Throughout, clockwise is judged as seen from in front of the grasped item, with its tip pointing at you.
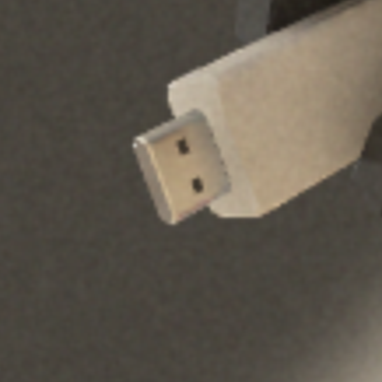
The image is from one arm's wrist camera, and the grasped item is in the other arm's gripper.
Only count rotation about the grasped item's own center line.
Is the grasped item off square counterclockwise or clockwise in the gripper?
clockwise

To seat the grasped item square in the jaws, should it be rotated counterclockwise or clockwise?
counterclockwise
